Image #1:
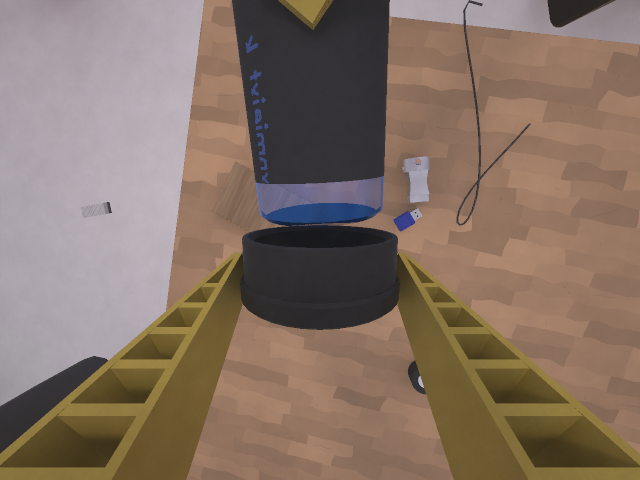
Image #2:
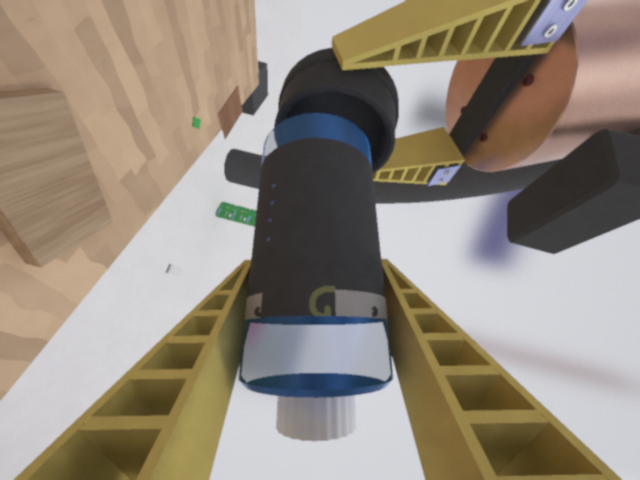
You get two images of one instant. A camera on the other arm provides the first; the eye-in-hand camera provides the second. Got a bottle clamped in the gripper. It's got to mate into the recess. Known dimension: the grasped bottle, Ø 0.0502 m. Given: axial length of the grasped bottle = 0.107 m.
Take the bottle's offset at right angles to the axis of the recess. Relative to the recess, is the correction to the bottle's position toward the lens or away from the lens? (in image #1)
Toward the lens

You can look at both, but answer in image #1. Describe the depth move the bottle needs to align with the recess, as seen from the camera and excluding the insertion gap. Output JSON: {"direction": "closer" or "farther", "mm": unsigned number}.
{"direction": "closer", "mm": 6.9}

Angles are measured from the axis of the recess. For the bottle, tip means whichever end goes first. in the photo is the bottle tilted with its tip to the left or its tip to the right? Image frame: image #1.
right

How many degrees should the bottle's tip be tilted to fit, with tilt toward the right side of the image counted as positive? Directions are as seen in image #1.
-2.8°

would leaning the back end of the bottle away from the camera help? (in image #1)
yes
